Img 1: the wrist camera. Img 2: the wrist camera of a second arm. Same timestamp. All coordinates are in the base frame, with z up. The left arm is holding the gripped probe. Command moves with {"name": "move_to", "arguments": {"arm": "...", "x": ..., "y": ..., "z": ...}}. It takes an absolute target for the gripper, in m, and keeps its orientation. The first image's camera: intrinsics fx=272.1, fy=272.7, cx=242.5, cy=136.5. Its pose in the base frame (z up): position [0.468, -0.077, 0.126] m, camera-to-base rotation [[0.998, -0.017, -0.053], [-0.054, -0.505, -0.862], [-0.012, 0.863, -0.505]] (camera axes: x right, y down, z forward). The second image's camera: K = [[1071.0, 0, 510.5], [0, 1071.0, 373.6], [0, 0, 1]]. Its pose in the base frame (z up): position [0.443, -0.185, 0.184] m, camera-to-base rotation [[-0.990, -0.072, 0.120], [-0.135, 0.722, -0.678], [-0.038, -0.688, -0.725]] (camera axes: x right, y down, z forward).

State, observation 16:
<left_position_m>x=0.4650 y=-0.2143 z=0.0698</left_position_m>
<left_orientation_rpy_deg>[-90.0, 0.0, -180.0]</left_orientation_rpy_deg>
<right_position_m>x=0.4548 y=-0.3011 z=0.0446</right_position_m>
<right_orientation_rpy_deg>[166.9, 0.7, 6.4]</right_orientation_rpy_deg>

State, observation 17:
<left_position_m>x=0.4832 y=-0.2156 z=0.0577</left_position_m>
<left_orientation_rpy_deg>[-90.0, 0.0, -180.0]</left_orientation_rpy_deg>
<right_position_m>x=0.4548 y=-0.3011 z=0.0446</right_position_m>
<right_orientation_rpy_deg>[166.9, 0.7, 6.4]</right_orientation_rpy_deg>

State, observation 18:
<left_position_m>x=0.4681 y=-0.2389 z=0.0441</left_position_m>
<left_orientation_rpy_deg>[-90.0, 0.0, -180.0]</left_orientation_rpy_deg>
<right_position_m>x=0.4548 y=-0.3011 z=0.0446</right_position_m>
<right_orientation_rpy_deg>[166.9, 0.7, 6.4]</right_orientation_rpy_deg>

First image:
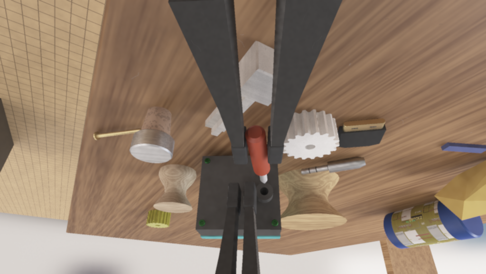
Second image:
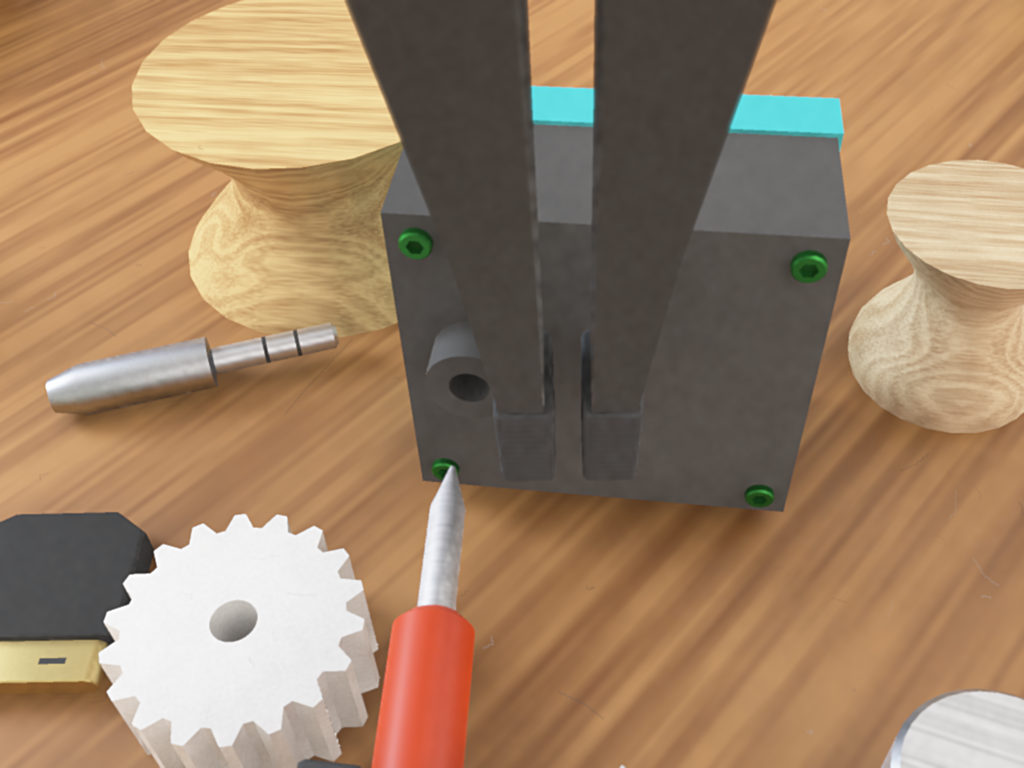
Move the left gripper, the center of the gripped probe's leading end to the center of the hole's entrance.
{"name": "move_to", "arguments": {"arm": "left", "x": 0.4681, "y": -0.2560, "z": 0.0453}}
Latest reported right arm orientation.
[166.9, 0.7, 6.4]
